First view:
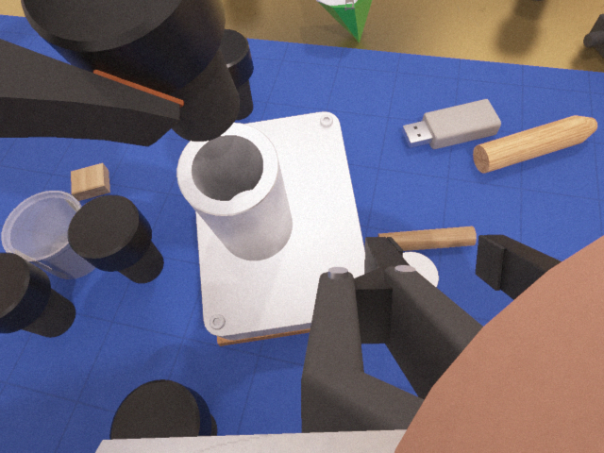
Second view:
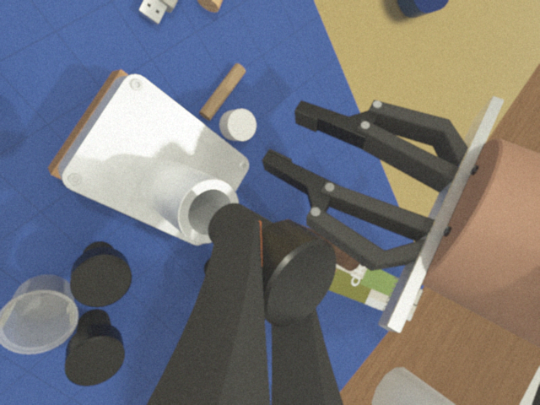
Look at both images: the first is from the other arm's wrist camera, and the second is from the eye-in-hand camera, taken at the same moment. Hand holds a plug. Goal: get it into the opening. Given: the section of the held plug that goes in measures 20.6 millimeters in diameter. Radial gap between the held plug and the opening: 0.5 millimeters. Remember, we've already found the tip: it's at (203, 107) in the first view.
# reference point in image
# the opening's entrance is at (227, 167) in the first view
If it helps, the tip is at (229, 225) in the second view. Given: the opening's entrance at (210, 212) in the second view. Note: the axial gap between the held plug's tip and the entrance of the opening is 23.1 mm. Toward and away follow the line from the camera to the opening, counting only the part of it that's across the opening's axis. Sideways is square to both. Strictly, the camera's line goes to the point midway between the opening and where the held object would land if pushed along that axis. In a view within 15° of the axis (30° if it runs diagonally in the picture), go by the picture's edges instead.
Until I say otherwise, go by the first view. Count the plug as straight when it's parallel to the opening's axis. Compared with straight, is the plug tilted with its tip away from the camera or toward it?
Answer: It's tilted with its tip away from the camera.
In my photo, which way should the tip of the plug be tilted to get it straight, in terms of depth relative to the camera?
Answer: Toward the camera
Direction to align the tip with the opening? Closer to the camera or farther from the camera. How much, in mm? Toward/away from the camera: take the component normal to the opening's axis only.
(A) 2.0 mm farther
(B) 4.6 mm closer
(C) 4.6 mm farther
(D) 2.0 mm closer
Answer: B
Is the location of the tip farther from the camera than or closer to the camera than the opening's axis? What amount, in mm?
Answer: 4.6 mm farther
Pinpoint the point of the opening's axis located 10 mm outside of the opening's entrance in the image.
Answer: (219, 150)
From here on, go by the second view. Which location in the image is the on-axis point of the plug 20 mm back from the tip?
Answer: (259, 249)
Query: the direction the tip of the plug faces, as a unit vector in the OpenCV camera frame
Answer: [-0.60, -0.36, 0.72]
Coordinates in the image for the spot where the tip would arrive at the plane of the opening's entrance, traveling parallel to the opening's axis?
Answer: (202, 208)
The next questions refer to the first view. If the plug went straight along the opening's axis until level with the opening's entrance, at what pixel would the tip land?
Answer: (224, 153)
